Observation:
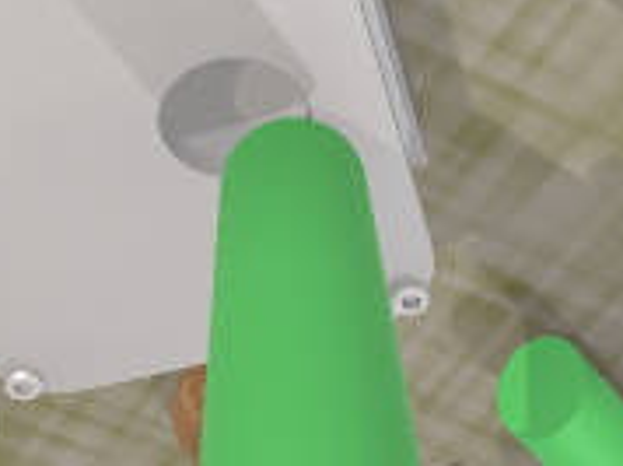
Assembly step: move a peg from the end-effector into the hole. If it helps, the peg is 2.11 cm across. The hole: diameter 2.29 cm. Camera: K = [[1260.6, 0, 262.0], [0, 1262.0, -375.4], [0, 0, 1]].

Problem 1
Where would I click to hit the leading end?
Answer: (294, 191)
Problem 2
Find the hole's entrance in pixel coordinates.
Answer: (234, 119)
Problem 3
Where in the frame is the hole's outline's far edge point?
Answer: (237, 178)
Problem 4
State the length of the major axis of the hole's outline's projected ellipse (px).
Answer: 153 px
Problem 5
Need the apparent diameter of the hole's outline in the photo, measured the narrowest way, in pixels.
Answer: 120 px
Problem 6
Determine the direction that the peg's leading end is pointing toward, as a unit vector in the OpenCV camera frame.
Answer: [0.00, 0.00, 1.00]
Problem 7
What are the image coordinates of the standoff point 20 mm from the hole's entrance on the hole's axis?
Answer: (235, 227)
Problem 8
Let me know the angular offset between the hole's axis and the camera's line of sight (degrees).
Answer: 43°
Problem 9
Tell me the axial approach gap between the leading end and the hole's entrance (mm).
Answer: 10.1 mm
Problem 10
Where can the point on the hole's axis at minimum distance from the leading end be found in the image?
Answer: (235, 171)
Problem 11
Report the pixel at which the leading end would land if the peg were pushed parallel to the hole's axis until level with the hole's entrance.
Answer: (290, 138)
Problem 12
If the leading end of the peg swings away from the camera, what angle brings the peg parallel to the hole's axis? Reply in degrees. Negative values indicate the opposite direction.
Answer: -21
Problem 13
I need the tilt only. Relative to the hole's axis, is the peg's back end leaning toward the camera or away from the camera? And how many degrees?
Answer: Toward, 21°
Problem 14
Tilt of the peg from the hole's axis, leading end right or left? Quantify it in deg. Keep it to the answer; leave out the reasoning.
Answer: Right, 1°
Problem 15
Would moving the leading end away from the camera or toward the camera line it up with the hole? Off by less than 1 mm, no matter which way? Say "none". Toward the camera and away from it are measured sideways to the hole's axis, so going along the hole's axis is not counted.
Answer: Toward
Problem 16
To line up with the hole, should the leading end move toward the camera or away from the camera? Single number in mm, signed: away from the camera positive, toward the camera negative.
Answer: -4.2
